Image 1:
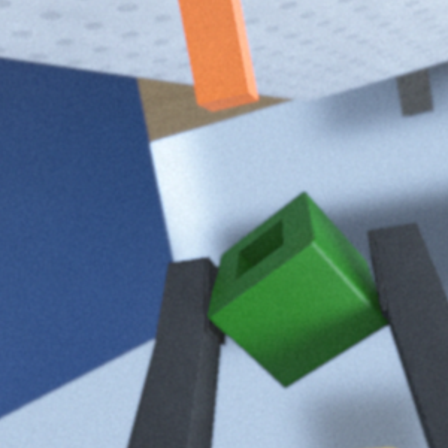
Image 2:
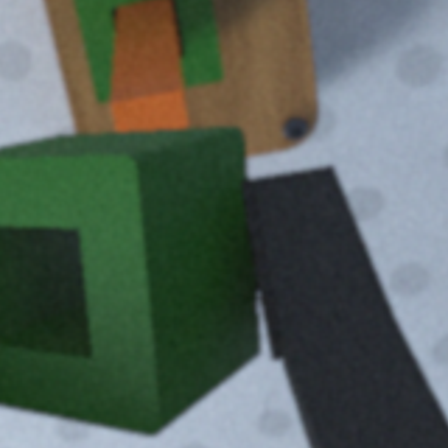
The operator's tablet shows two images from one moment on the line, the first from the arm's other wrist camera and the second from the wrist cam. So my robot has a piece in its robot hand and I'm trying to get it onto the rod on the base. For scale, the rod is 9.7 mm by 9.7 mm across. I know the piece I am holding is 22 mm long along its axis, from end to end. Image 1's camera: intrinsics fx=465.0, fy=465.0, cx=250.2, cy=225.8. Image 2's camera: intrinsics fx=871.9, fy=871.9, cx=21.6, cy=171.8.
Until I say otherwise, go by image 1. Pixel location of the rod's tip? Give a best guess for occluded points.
(229, 102)
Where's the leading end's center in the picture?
(259, 248)
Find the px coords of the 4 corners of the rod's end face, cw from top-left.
(197, 104), (248, 92), (258, 100), (212, 111)
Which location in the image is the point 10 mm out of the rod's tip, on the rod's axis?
(239, 154)
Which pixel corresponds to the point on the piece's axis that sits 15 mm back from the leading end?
(307, 298)
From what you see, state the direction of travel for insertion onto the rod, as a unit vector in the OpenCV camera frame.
[-0.18, -0.98, -0.07]
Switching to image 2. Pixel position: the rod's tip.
(151, 128)
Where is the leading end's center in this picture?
(151, 239)
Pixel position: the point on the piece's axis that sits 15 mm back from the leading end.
(74, 272)
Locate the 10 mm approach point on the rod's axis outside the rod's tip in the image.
(153, 159)
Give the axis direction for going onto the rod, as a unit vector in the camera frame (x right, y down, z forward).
[0.12, -0.45, 0.89]
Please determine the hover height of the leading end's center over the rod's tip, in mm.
29
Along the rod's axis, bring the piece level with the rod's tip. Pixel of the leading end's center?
(148, 134)
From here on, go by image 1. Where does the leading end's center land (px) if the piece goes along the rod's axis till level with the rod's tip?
(231, 101)
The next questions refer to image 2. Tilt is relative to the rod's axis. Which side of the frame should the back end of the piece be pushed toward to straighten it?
Right
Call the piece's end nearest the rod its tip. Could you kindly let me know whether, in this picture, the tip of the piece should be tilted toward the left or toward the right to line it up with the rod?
The tip should be tilted toward the left.
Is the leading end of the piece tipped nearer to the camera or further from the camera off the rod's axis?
further
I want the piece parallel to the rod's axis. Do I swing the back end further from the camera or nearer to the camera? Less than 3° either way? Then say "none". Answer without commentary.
further
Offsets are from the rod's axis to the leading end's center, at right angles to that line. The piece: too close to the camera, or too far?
Too far
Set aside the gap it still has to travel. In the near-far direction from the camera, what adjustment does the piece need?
Move it nearer the camera.
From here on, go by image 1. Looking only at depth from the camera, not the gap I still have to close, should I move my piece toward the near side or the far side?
Toward the far side.
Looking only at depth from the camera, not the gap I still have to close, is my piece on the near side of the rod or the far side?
It's on the near side.
